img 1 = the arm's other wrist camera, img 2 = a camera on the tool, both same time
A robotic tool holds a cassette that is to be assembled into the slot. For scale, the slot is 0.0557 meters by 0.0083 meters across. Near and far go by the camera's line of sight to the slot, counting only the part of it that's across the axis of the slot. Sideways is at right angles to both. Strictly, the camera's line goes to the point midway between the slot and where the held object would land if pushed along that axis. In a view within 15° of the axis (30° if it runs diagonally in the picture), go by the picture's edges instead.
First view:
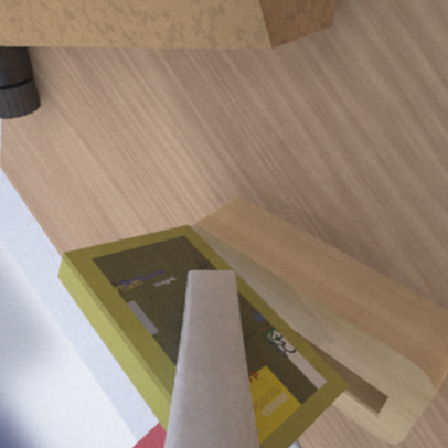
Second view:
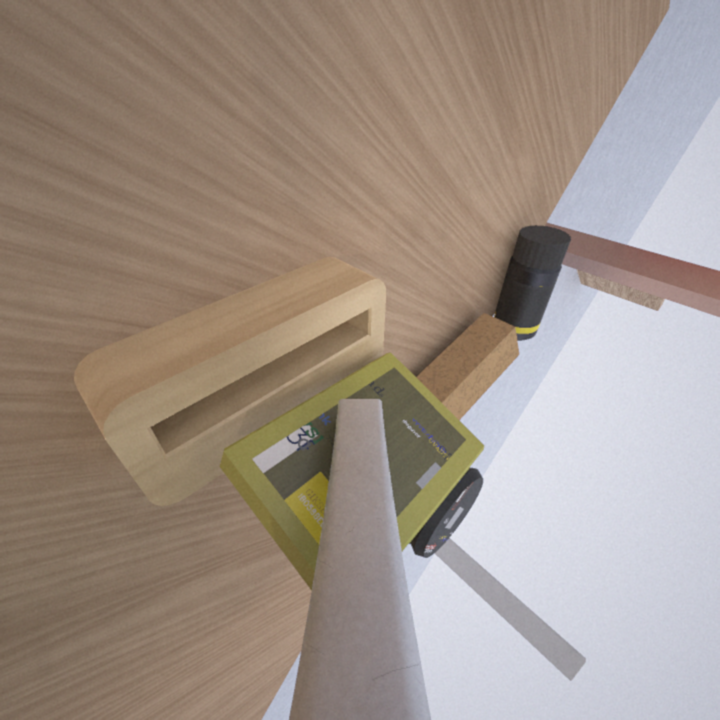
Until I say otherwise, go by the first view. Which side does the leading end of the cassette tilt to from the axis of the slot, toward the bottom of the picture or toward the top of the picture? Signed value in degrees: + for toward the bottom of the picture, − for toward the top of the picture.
9

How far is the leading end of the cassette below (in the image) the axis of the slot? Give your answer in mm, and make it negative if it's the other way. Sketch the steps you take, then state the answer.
Leading end at (254, 303), slot at (280, 332)
Gap along the axis ≈ 3.9 mm
Pushed straight in, it lands at (264, 294)
Its miss has a component of 38.5 px toward the top of the picture
Scale that way ≈ 4.1 px/mm
Offset = 38.5 / 4.1 = 9.4 mm
=> -9.4

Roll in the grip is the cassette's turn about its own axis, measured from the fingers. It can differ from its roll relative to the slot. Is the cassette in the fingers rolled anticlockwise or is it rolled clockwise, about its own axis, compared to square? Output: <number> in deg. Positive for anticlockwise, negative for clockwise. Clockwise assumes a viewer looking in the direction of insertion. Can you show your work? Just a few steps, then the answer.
Across its leading end, its midline runs from (187, 235) to (339, 390)
Square in the fingers, that would run from (182, 249) to (350, 376)
So it's rolled about 10° clockwise
=> -10

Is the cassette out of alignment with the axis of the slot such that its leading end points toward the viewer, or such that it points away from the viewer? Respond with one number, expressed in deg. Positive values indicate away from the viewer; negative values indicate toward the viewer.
19

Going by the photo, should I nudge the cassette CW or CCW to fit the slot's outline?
Nudge it 11° CCW.

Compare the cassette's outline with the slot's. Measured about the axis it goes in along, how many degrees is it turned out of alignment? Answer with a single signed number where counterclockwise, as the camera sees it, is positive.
-11 degrees
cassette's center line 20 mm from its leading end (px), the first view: (196, 332)
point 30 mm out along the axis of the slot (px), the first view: (196, 417)
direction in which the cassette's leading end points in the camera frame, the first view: [0.67, -0.16, 0.72]
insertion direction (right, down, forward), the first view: [0.69, -0.47, 0.54]
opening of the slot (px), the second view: (282, 372)
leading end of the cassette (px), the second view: (318, 397)
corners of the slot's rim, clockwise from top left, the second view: (151, 428), (370, 309), (369, 335), (166, 455)
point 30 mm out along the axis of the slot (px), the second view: (378, 453)
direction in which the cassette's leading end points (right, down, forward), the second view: [-0.67, -0.69, 0.27]
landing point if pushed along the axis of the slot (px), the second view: (308, 389)

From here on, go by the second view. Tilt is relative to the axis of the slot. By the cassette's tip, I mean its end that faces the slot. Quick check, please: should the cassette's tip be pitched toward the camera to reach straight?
No
